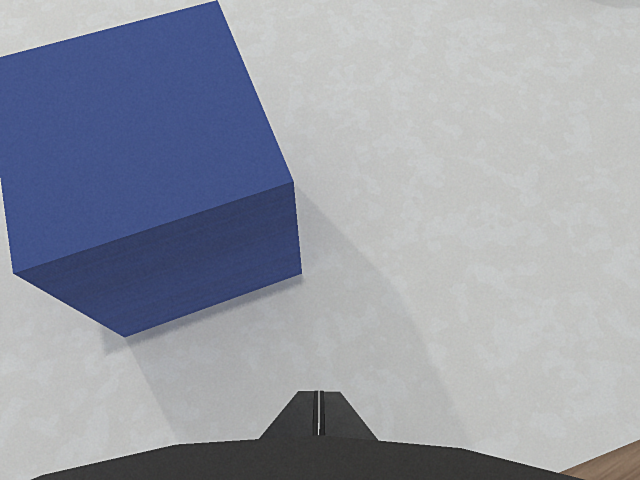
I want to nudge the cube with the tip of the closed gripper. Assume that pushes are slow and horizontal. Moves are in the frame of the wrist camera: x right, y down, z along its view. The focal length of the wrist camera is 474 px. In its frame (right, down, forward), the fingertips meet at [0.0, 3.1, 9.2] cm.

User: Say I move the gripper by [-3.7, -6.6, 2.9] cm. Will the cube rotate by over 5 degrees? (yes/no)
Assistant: yes

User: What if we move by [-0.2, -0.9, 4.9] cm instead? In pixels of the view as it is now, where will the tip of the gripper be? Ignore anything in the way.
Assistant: [313, 316]
